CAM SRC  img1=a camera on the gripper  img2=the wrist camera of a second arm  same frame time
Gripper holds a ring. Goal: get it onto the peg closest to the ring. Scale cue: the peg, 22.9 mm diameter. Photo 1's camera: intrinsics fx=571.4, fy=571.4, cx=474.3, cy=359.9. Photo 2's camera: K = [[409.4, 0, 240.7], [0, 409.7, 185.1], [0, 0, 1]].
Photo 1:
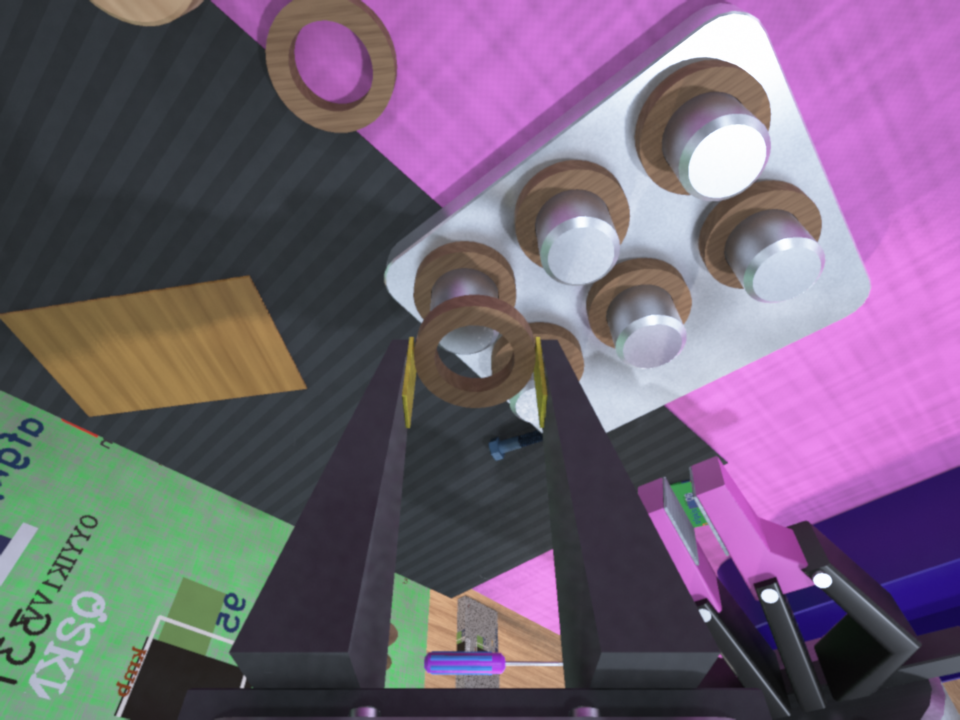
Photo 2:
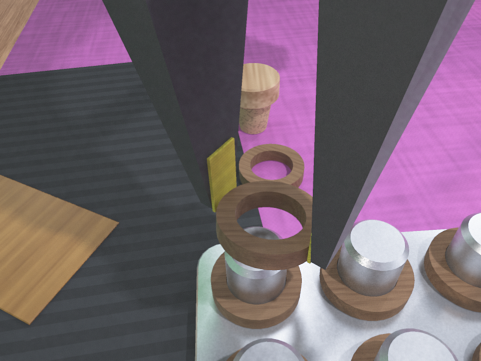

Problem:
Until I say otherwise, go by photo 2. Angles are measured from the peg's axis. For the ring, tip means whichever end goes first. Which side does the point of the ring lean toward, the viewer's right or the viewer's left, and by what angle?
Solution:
The viewer's left, 3°

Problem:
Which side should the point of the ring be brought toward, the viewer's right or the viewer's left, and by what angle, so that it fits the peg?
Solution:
The viewer's right, 3°

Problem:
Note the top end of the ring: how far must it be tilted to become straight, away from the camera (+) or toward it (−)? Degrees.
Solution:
-7°

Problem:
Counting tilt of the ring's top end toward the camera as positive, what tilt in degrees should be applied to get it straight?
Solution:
7°

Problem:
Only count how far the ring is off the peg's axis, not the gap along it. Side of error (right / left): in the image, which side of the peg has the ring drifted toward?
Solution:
Right
